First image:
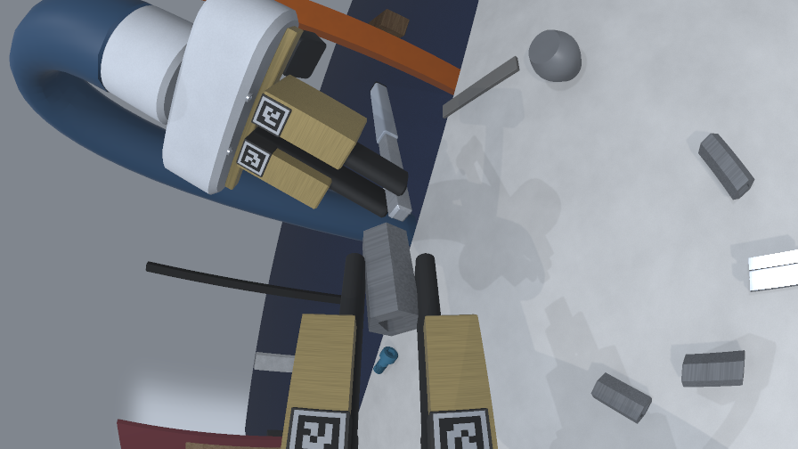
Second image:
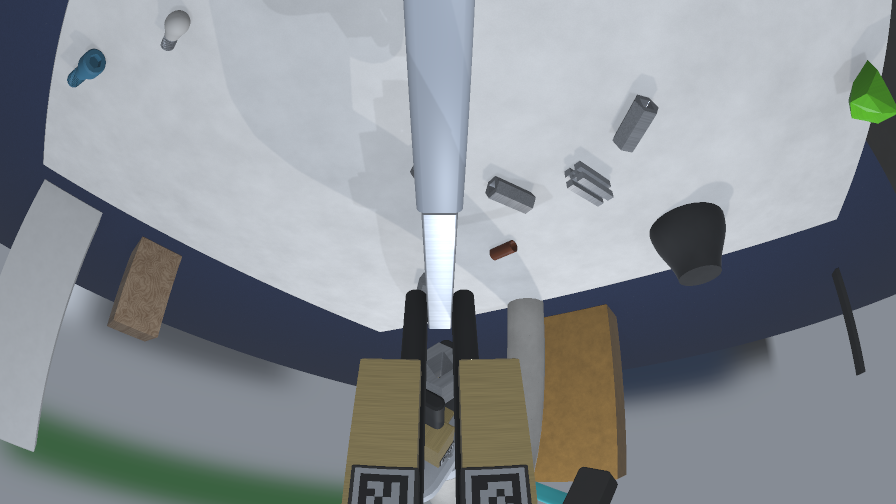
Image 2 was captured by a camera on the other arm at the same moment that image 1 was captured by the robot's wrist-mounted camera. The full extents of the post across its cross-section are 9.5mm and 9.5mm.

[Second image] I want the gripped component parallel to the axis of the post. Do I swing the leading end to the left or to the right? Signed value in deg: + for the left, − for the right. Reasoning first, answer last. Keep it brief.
Leading end at (440, 364)
30 mm back along its center line: (439, 381)
If it were straight, that would be at (440, 382)
The difference has a component of 1.1 px to the left
At about 1.89 px/mm, that's 1.1 / 1.89 = 0.6 mm
Its rear end leans asin(0.6 / 30) = 1° that way, so its leading end points to the right
Answer: 1
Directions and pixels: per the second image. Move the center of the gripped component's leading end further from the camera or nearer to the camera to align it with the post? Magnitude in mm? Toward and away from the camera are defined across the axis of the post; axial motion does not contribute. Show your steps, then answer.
The second image: leading end at (440, 364), post at (439, 320)
The first image: leading end at (383, 238), post at (400, 215)
Let g be the gap along the axis, d the offset away from the second image's camera, and s the offset to the right in the second image
s ≈ 0.3 mm
In the second image it looks 20.7 mm out along the axis: 0.42 g - 0.91 d = 20.7
In the first image it looks 9.3 mm out along the axis: 0.7 g + 0.46 d - 0.55 s = 9.3
Solving: g = 21.8 mm, d = -12.7 mm
Answer: 12.7 mm further
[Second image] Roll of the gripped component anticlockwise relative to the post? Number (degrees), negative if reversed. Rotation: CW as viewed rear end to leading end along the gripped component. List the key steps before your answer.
Across its leading end, its midline runs from (421, 376) to (459, 352)
Matched to the post, that would run from (417, 364) to (463, 364)
So it's rolled about 34° clockwise
Answer: -34
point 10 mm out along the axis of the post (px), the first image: (403, 229)
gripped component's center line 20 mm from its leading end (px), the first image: (388, 273)
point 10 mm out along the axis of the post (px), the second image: (439, 329)
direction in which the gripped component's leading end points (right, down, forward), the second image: [0.01, -0.56, -0.83]
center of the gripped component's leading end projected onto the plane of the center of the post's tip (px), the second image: (440, 348)
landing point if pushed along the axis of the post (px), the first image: (380, 207)
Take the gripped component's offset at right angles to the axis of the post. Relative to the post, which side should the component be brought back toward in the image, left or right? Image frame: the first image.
Right
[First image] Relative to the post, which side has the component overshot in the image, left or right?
Left
